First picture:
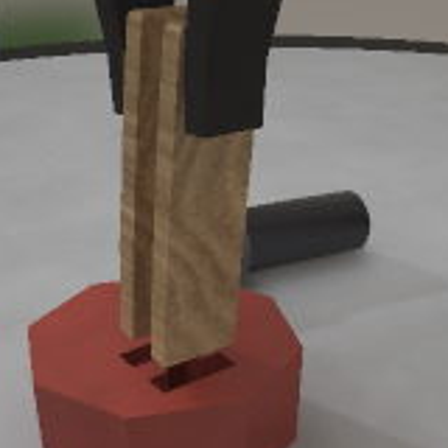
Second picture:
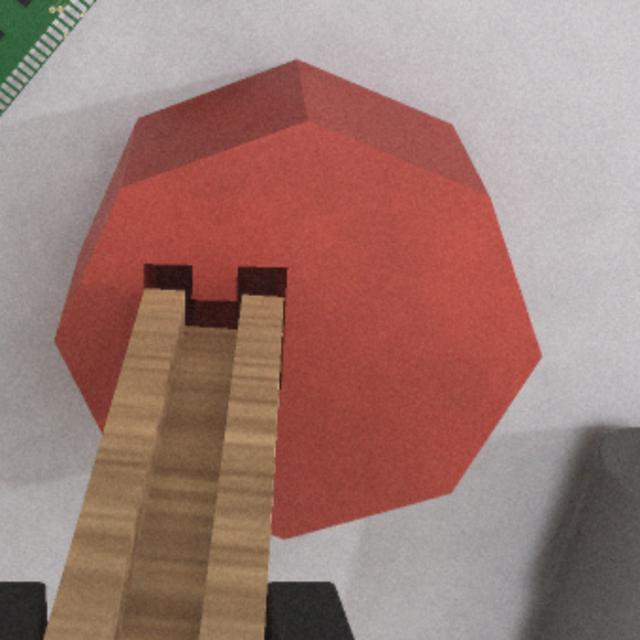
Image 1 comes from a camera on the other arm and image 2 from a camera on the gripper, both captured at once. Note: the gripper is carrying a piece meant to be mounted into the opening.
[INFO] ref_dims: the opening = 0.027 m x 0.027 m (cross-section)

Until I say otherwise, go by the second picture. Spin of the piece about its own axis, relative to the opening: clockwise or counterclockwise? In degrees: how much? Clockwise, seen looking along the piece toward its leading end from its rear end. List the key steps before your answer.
Across its leading end, its midline runs from (152, 344) to (274, 352)
Matched to the opening, that would run from (152, 344) to (274, 352)
So it's rolled about 0°
Answer: 0 degrees
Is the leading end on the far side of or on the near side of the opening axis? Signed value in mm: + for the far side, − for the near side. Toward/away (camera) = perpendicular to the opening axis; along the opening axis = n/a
0.0
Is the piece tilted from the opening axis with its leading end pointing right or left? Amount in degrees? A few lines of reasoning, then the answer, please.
Leading end at (212, 348)
50 mm back along its center line: (183, 533)
If it were straight, that would be at (206, 530)
The difference has a component of 23.3 px left
At about 6.89 px/mm, that's 23.3 / 6.89 = 3.4 mm
Its rear end leans asin(3.4 / 50) = 4° that way, so its leading end points right
Answer: 4 degrees right
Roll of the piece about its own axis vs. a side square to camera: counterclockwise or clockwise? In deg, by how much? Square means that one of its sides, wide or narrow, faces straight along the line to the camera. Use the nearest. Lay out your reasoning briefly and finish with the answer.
Across its leading end, its midline runs from (152, 344) to (274, 352)
Square to the camera, that would run from (152, 338) to (273, 358)
So it's rolled about 7° counterclockwise
Answer: 7 degrees counterclockwise
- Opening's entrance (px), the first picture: (176, 359)
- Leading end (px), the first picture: (176, 339)
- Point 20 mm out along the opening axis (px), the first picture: (175, 303)
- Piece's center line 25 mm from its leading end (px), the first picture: (179, 267)
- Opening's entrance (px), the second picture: (213, 328)
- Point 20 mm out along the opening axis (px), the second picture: (211, 386)
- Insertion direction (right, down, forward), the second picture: [0.06, -0.40, 0.91]
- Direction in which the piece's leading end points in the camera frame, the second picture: [0.13, -0.42, 0.90]
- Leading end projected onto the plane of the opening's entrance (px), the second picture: (213, 327)
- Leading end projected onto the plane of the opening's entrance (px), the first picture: (176, 359)
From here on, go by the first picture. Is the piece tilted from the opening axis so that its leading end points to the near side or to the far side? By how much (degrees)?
3 degrees to the far side
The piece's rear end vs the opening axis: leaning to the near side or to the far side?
Near side
